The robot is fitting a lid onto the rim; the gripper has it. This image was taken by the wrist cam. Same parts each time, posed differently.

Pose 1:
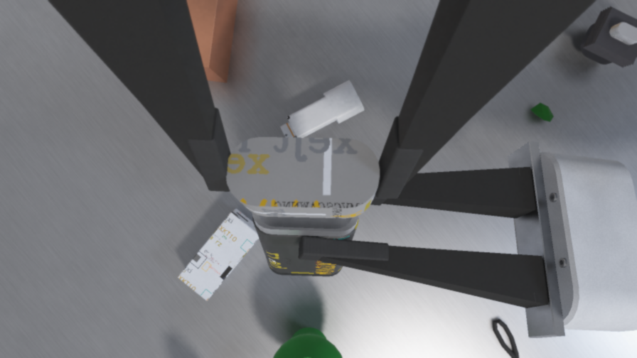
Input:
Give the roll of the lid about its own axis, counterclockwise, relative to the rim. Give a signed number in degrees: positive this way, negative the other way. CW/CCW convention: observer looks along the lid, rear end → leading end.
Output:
0.0
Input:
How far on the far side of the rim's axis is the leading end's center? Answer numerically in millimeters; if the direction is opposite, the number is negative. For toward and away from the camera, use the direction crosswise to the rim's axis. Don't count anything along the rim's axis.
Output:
-0.4
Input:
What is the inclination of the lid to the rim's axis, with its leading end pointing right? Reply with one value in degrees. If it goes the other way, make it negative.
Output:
+3.7
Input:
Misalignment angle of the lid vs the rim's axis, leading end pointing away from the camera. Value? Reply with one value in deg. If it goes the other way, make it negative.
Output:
+7.8
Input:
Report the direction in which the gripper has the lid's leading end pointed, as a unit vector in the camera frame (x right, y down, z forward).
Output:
[0.04, 0.22, 0.97]

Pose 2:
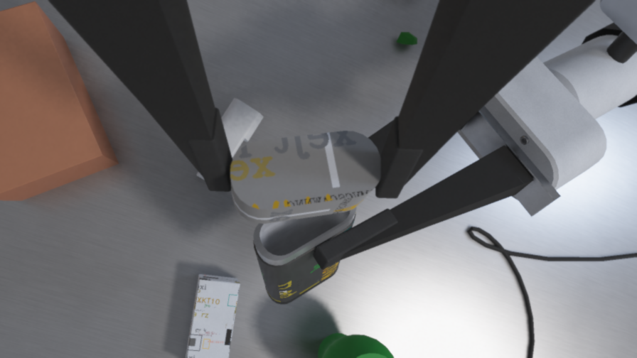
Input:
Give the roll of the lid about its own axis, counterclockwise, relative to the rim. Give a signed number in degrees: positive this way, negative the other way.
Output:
-21.2
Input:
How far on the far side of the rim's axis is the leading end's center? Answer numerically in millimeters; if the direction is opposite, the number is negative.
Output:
+5.2
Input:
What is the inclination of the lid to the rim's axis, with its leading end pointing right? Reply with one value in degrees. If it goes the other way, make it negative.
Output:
-6.0
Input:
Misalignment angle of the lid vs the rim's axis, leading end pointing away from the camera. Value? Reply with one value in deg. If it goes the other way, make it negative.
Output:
+5.8
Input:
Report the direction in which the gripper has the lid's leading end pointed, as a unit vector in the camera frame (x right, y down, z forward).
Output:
[-0.14, 0.29, 0.95]

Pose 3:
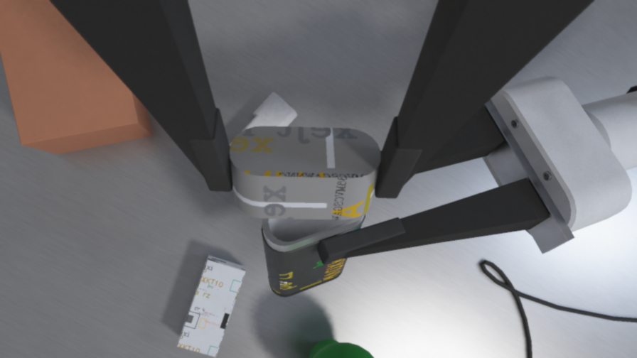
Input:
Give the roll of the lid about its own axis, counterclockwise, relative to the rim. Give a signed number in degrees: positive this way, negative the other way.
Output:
-21.0
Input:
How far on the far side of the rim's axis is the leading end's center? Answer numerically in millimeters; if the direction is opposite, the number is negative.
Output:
-3.8
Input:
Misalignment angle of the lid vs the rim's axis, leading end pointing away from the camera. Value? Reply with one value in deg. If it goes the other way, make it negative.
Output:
-17.5
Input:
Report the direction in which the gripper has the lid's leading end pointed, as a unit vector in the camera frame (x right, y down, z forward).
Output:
[-0.06, 0.66, 0.75]

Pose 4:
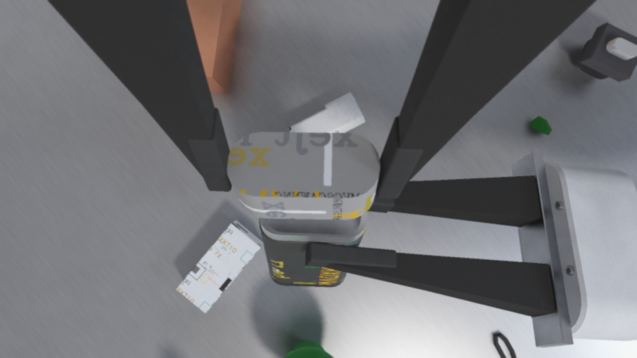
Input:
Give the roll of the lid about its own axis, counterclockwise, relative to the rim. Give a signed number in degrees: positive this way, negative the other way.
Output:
0.0
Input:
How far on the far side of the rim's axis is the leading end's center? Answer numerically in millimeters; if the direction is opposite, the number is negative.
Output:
-0.3
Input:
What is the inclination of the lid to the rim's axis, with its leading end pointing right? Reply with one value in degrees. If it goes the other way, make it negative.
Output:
+4.1
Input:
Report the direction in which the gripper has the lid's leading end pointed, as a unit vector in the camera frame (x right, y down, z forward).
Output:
[0.03, 0.39, 0.92]

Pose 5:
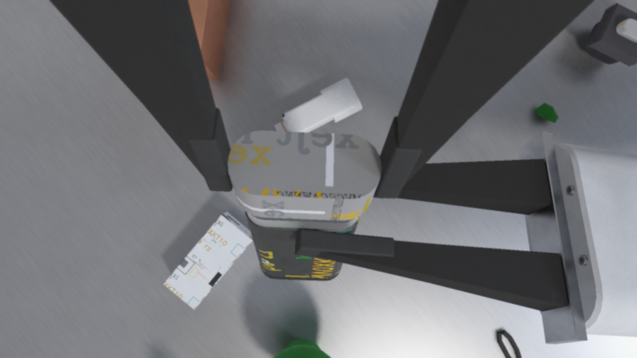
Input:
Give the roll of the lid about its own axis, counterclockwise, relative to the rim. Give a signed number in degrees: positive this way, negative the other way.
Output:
0.0
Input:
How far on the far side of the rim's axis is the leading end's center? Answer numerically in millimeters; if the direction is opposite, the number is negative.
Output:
0.0
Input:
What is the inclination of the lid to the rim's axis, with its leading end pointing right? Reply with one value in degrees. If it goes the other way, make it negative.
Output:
0.0
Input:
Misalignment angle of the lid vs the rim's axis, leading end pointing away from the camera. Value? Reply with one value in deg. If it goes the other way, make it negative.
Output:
0.0
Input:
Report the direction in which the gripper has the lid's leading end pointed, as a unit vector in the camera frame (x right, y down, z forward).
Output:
[-0.04, 0.39, 0.92]

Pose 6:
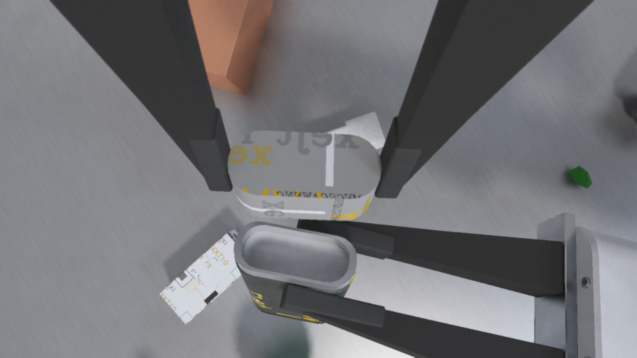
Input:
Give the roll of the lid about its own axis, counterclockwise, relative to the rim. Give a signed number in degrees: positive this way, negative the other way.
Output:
+9.1
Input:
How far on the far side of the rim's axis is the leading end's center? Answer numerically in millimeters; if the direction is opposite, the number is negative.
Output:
+24.0
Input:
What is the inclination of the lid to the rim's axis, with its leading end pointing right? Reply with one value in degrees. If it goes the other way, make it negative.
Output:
0.0
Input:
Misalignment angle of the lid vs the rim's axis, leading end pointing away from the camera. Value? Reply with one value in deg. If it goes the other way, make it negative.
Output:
0.0
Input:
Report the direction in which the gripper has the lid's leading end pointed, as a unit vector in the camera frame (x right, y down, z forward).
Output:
[-0.04, 0.39, 0.92]

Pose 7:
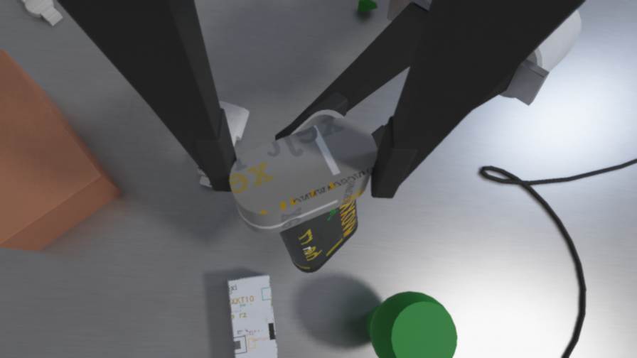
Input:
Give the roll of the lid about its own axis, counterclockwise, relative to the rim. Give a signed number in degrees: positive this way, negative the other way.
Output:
-21.0
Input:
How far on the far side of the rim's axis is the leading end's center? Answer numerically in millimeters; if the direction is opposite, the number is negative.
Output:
-24.4
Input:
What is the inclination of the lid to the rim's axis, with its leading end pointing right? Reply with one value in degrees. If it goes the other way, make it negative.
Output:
-6.7
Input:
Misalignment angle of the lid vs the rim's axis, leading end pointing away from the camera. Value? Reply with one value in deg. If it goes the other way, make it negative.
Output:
+5.8
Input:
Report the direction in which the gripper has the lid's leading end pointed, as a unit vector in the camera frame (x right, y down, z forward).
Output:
[-0.04, 0.39, 0.92]

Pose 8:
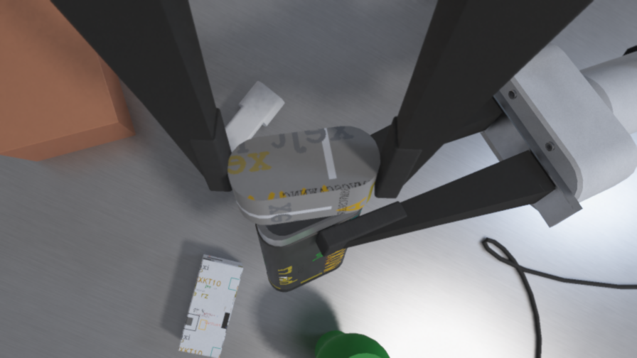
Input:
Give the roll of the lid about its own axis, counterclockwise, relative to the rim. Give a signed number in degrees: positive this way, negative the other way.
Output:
-16.2
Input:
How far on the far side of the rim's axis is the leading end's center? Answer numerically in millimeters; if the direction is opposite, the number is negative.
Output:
-0.6
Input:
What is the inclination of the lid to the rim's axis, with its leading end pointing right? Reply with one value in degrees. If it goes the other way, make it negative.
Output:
+1.4
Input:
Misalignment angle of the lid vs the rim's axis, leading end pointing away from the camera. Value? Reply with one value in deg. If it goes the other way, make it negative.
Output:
-2.7
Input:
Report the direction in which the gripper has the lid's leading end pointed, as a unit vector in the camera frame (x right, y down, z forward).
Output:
[-0.02, 0.43, 0.90]
